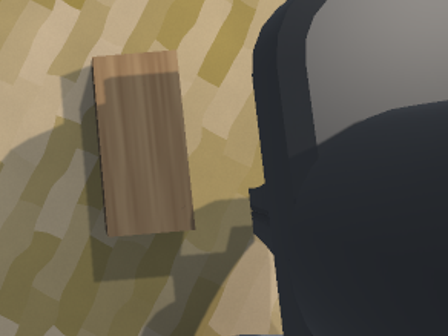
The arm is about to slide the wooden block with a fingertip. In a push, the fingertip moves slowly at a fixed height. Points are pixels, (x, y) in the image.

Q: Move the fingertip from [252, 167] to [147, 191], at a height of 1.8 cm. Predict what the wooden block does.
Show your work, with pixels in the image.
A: In the image, it goes mostly left.
The center of mass is at [140, 142].
The push's line passes below the center of mass.
Pushing left, below the center of mass, turns it clockwise.
Answer: It slides, and turns clockwise by about 30° (seen from above).
